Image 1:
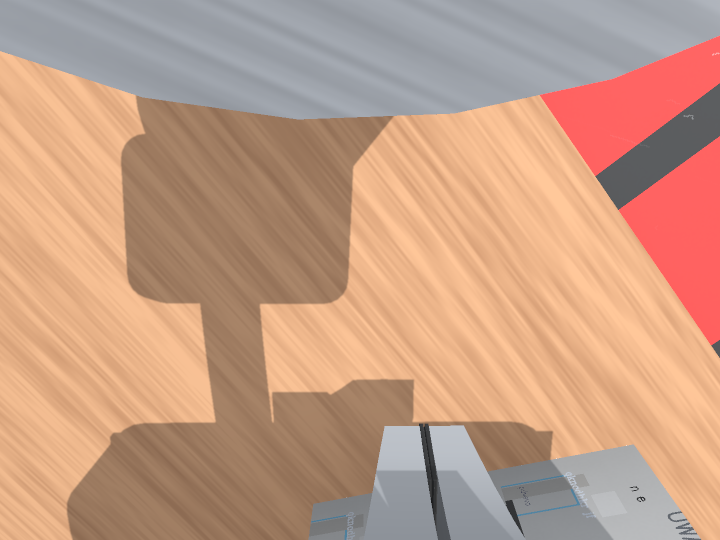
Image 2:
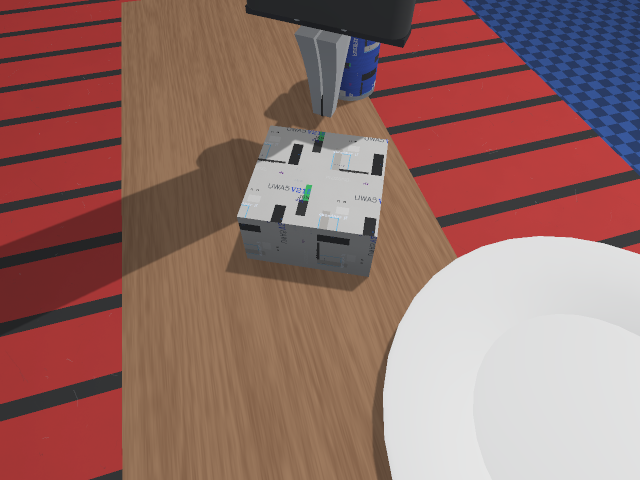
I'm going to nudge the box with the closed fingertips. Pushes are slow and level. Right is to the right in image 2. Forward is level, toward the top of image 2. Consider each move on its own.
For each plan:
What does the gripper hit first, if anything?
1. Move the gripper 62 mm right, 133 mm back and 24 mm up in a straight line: The box
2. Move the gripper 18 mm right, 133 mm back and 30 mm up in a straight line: The box
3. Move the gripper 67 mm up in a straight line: Nothing
